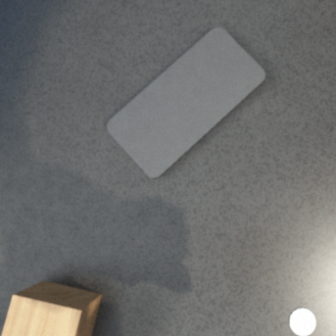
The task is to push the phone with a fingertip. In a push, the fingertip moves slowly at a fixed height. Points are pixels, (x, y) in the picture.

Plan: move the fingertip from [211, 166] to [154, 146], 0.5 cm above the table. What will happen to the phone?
It slides, and turns clockwise by about 20° (seen from above).
